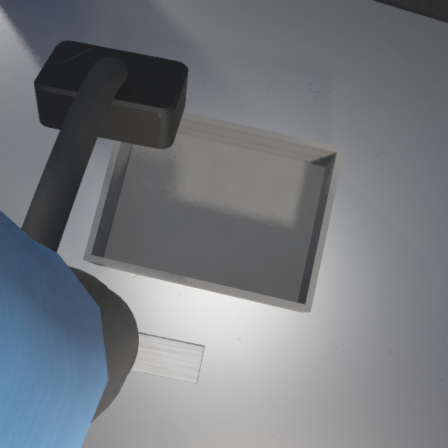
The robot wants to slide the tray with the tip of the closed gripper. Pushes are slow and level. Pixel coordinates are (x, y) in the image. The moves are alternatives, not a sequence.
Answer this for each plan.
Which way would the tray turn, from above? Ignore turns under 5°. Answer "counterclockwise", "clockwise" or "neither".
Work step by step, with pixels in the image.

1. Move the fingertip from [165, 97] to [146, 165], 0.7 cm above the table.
Center of mass: [215, 210]
Looking along the push, its line passes 5.3 cm right of the center of mass.
Pushing on the right turns it counterclockwise.
Answer: counterclockwise

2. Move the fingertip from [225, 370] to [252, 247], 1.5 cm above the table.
Center of mass: [215, 210]
Looking along the push, its line passes 2.9 cm right of the center of mass.
Pushing on the right turns it counterclockwise.
Answer: counterclockwise

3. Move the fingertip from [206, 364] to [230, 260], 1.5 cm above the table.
Center of mass: [215, 210]
Looking along the push, its line passes 1.7 cm right of the center of mass.
Pushing on the right turns it counterclockwise.
Answer: counterclockwise

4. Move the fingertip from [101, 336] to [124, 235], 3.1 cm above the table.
Center of mass: [215, 210]
Looking along the push, its line passes 5.1 cm left of the center of mass.
Pushing on the left turns it clockwise.
Answer: clockwise

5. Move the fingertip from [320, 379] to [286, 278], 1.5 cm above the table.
Center of mass: [215, 210]
Looking along the push, its line passes 2.9 cm right of the center of mass.
Pushing on the right turns it counterclockwise.
Answer: counterclockwise

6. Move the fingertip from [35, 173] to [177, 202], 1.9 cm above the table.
Center of mass: [215, 210]
Looking along the push, its line passes 0.1 cm right of the center of mass.
That leaves almost no lever to turn it.
Answer: neither

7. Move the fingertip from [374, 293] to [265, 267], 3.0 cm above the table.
Center of mass: [215, 210]
Looking along the push, its line passes 3.1 cm left of the center of mass.
Pushing on the left turns it clockwise.
Answer: clockwise

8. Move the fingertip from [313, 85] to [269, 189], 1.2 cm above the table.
Center of mass: [215, 210]
Looking along the push, its line passes 2.7 cm left of the center of mass.
Pushing on the left turns it clockwise.
Answer: clockwise
